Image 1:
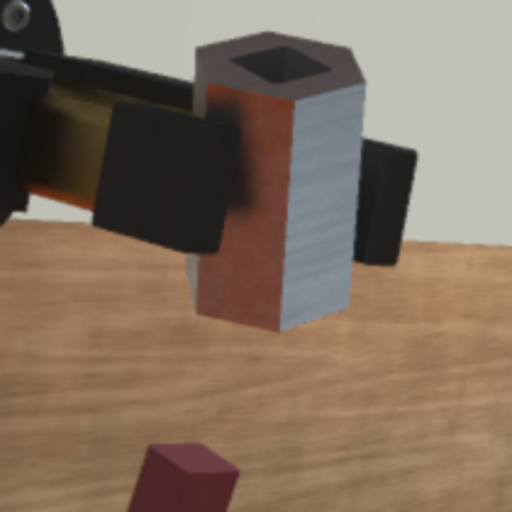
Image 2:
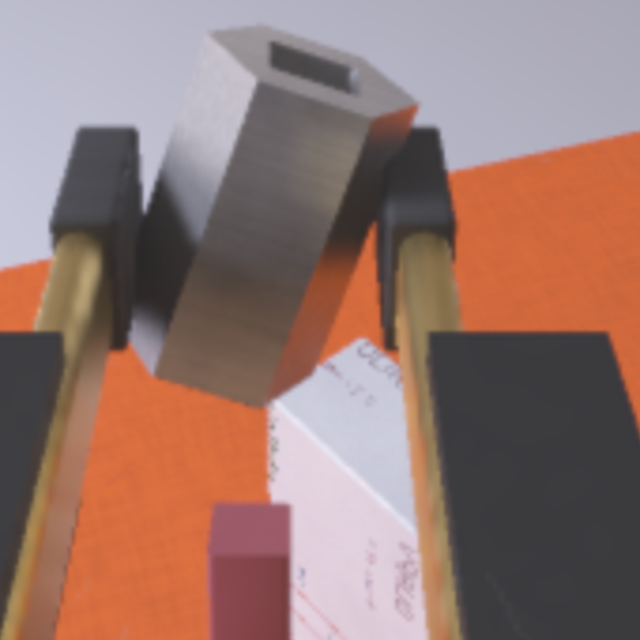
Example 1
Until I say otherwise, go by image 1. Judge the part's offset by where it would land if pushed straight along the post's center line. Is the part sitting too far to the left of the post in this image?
No
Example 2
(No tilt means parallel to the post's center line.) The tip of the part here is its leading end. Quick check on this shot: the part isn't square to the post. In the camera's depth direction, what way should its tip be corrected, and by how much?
Toward the camera, 14.3°
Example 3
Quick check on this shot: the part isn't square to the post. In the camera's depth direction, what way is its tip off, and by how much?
Away from the camera, 14.3°
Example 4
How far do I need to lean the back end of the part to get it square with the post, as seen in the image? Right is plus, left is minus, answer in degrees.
12.7°
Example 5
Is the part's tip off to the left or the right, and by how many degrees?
The right, 12.7°
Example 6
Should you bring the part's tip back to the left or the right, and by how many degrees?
The left, 12.7°
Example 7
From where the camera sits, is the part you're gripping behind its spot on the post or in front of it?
Behind
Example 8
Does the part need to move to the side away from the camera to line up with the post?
No
